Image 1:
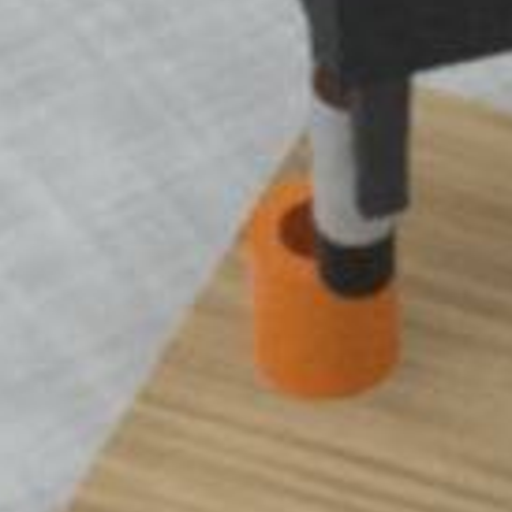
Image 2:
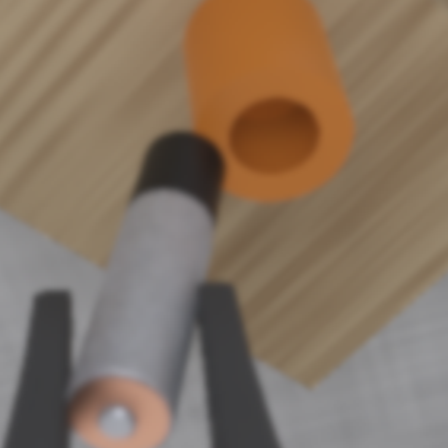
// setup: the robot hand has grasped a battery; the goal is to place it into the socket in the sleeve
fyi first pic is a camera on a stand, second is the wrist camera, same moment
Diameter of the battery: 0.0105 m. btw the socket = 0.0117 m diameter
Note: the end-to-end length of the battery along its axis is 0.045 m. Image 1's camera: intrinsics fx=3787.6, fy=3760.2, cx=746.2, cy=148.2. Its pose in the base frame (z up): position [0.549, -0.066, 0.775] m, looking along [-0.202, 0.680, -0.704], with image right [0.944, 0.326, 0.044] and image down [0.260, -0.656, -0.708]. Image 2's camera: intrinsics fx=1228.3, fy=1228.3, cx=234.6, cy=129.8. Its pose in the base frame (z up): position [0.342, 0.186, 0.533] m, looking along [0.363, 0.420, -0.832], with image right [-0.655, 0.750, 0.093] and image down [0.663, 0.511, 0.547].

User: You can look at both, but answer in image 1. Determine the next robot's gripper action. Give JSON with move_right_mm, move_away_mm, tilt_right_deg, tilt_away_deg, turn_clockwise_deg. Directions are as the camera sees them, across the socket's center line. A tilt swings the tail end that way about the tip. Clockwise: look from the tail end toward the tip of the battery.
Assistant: {"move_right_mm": -4.4, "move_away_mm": 10.6, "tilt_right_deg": 0, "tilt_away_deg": 12, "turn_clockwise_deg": 0}
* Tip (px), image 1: [356, 267]
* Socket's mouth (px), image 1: [321, 228]
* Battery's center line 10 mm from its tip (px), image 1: [355, 227]
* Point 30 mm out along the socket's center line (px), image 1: [313, 67]
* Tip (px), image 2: [185, 165]
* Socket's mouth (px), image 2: [274, 136]
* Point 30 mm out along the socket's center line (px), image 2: [308, 294]
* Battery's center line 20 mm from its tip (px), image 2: [159, 262]
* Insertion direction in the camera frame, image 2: [-0.09, -0.55, 0.83]
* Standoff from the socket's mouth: 3.2 mm
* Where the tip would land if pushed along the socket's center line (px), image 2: [183, 150]
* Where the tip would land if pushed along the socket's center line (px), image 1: [357, 283]

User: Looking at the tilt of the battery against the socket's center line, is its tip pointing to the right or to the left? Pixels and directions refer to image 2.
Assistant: Right

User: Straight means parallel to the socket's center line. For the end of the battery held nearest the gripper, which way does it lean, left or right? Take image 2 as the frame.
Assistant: left
